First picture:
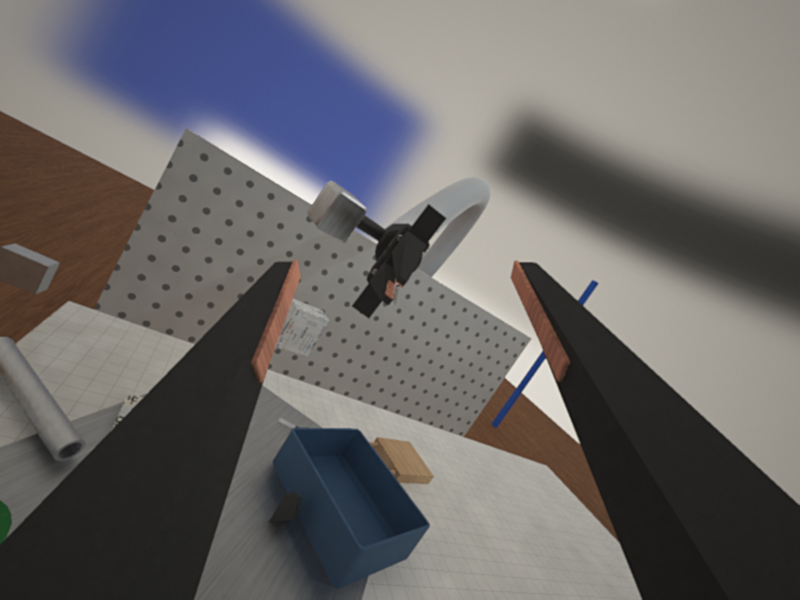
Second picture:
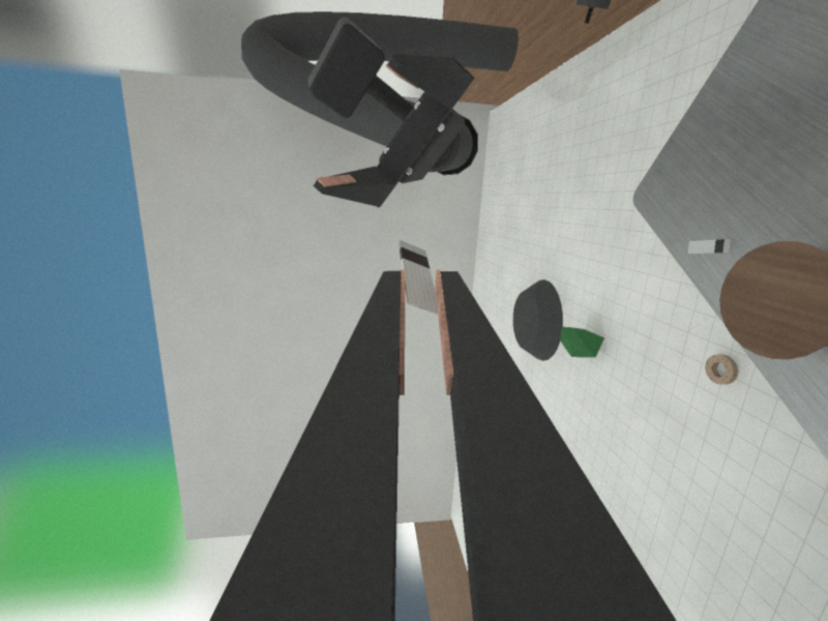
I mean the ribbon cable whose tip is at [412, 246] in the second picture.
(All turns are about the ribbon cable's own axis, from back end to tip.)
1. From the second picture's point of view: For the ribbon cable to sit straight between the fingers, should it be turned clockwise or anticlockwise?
Anticlockwise
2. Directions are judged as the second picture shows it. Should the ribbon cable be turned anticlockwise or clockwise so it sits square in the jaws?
Anticlockwise
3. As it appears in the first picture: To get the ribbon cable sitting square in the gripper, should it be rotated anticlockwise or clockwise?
Clockwise
